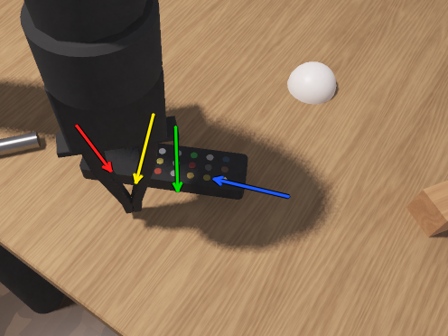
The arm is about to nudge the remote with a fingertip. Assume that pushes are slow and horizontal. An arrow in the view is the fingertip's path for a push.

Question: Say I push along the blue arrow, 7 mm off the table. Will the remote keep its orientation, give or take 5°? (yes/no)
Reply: yes
